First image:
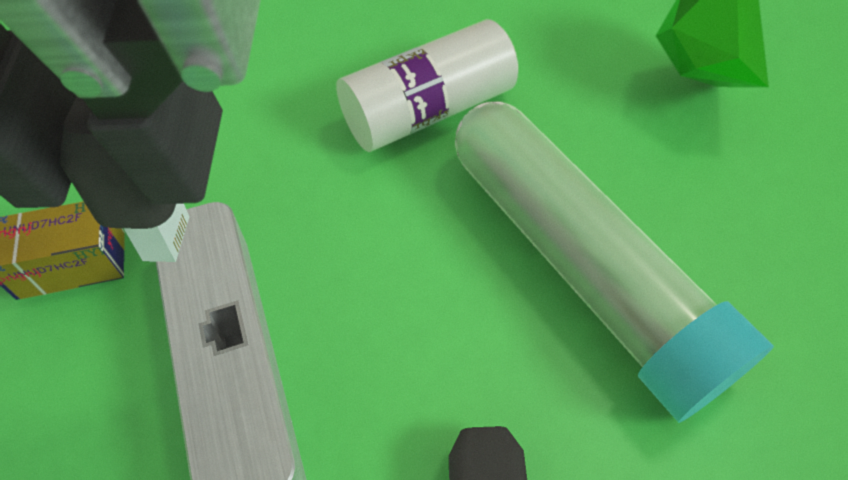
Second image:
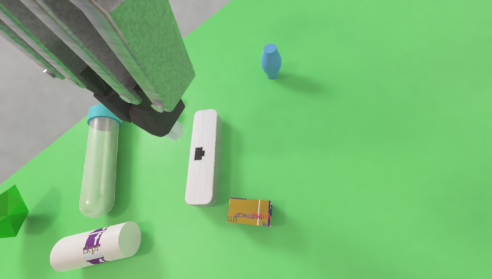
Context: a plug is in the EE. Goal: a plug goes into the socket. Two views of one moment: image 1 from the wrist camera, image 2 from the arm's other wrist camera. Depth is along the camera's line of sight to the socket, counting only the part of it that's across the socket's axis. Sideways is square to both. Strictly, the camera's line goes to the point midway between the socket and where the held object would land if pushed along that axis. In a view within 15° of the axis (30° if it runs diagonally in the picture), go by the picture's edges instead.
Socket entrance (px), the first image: (226, 327)
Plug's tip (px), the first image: (167, 239)
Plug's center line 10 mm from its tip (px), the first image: (151, 208)
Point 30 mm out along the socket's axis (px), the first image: (190, 267)
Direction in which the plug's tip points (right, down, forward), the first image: [-0.02, 0.59, 0.81]
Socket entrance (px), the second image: (198, 153)
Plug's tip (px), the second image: (176, 132)
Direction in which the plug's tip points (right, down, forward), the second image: [0.22, 0.37, 0.90]
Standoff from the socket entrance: 42 mm
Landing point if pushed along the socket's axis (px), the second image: (199, 153)
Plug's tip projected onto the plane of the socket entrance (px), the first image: (221, 329)

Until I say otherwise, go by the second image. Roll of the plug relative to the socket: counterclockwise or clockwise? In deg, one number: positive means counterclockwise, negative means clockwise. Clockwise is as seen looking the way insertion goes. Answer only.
-21.3

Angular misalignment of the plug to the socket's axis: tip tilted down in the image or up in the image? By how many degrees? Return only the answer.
2.8° up

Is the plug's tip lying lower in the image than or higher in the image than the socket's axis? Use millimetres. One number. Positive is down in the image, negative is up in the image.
-1

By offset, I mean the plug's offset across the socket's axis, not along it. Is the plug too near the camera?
Yes

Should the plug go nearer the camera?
No

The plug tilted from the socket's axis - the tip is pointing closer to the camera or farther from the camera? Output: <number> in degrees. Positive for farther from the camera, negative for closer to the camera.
-0.6

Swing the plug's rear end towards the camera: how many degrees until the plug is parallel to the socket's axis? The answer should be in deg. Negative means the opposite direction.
0.6
